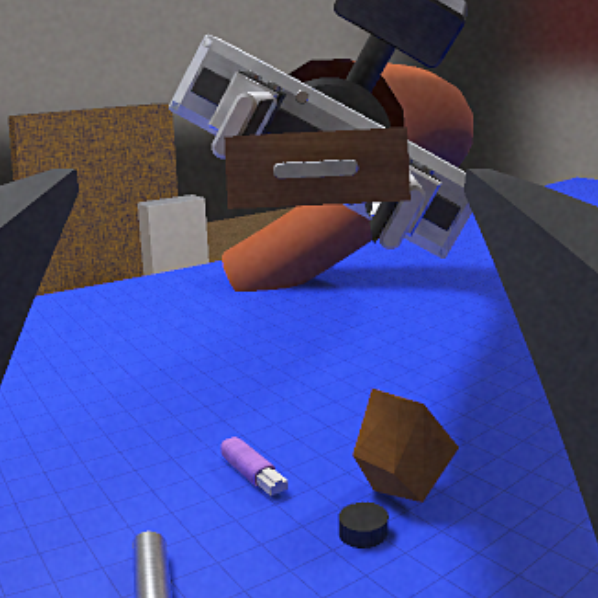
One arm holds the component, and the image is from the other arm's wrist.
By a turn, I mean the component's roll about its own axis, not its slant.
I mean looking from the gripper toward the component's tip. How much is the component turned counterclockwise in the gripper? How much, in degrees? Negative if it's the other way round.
-32
